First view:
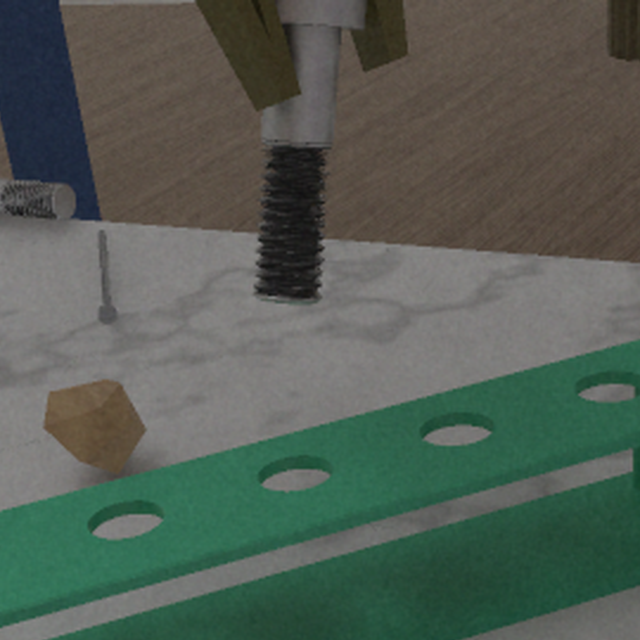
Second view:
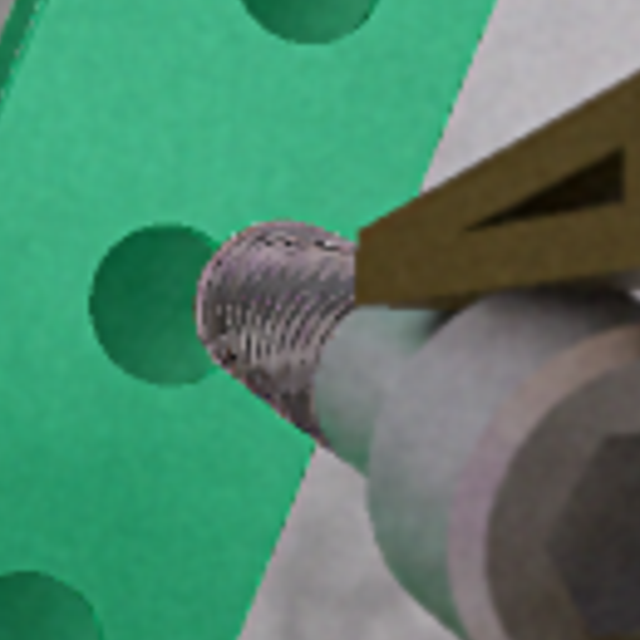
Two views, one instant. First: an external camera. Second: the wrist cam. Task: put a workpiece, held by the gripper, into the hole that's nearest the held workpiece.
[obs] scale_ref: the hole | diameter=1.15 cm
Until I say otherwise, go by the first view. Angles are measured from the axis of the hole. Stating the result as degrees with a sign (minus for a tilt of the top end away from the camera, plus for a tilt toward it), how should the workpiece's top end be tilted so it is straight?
+12°
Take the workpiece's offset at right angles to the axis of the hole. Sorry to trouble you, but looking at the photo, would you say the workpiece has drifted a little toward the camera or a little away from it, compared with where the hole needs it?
away
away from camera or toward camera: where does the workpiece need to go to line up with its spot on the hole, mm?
toward camera, 1.0 mm
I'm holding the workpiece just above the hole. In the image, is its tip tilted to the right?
No
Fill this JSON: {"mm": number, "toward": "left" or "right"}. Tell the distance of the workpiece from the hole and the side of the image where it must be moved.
{"mm": 2.0, "toward": "left"}
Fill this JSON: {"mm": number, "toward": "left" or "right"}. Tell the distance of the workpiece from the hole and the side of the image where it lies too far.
{"mm": 2.0, "toward": "right"}
